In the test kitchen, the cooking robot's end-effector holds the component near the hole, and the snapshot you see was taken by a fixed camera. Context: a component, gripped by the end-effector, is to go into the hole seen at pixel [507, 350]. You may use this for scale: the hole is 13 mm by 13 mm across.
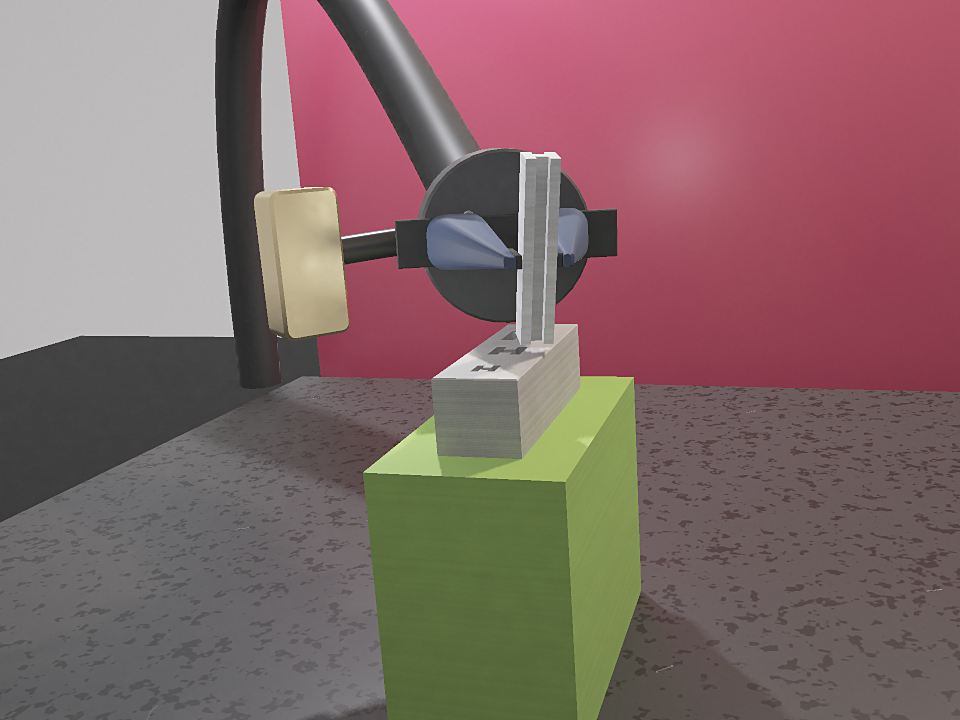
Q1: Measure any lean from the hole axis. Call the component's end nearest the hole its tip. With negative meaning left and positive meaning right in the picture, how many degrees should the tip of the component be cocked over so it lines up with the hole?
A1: 4.7°
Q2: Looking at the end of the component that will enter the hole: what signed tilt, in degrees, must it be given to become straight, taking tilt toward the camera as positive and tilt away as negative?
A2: 9.2°
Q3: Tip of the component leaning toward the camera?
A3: No
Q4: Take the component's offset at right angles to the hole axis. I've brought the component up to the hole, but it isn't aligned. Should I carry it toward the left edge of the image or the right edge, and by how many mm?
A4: The left edge, 10.6 mm
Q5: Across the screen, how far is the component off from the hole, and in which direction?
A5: 10.6 mm to the right
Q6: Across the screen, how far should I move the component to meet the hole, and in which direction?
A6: 10.6 mm to the left
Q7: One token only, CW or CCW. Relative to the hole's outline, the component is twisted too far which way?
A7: CCW
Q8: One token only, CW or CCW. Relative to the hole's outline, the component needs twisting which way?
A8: CW
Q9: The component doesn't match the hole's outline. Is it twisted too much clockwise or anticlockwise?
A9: anticlockwise
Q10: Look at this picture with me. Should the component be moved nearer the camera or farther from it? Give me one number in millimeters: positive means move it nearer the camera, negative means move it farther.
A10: -2.9 mm
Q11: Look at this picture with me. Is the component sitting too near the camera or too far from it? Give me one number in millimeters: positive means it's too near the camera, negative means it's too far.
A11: +2.9 mm
